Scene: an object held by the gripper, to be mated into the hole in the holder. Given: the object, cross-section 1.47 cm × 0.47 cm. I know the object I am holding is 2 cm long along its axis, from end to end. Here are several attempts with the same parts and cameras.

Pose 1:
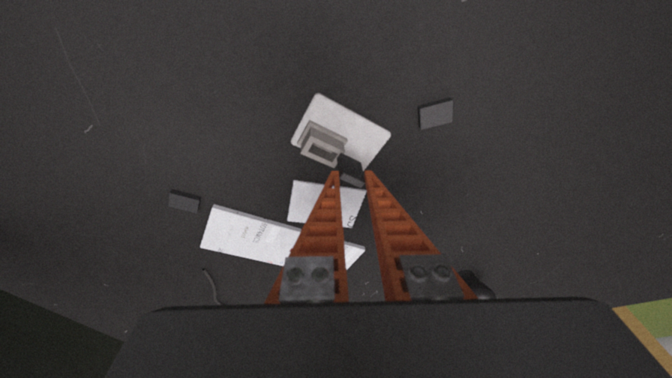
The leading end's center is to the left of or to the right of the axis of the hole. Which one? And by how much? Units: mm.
Right, 15.1 mm
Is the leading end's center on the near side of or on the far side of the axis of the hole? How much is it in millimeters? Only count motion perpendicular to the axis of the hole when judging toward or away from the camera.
Far side, 4.6 mm
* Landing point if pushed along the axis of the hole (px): (348, 156)

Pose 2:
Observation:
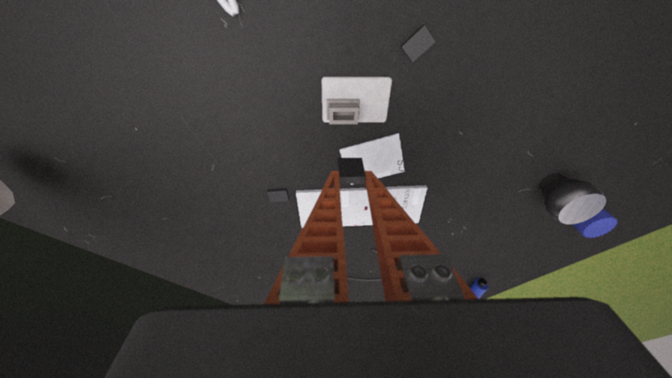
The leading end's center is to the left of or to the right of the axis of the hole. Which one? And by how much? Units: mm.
0.0 mm
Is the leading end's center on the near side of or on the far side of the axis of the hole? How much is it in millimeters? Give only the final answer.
0.0 mm
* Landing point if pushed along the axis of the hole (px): (343, 116)
